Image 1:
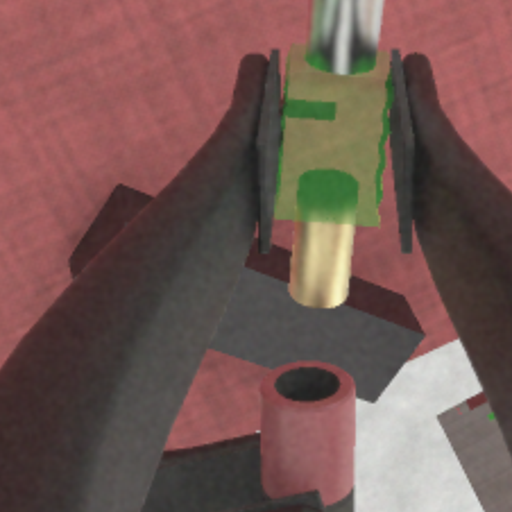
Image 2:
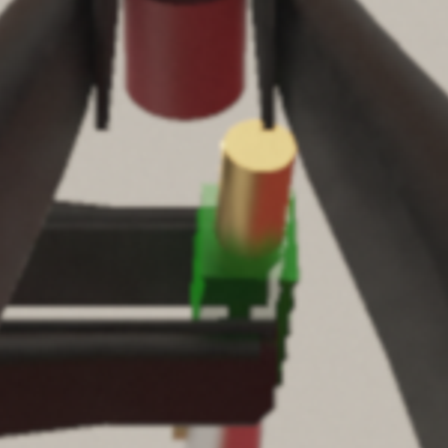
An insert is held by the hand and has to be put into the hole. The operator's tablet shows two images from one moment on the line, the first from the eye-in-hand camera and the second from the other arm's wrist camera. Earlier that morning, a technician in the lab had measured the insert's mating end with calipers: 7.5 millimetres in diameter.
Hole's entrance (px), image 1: (307, 384)
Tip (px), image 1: (318, 293)
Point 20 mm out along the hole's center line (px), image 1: (306, 235)
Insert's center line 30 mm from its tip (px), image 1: (339, 73)
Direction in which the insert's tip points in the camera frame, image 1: [-0.10, 0.92, 0.37]
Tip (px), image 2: (259, 144)
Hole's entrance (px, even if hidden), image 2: (185, 85)
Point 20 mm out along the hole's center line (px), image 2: (185, 238)
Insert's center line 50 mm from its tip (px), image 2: (223, 444)
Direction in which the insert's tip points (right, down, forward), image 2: [0.06, -0.78, -0.62]
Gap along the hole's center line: 8.5 mm
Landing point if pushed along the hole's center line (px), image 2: (261, 77)
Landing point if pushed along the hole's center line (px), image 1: (318, 353)
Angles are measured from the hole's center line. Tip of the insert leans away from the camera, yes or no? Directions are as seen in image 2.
No
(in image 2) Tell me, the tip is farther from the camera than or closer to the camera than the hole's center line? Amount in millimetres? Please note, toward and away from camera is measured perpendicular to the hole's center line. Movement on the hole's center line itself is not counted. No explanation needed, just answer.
Farther, 1.5 mm
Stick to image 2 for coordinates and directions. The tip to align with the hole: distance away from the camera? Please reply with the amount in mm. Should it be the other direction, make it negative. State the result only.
-1.5
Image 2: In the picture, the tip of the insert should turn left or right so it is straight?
left
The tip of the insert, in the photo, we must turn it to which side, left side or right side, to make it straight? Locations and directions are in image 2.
left
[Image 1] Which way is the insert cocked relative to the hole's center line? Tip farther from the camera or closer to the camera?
Farther
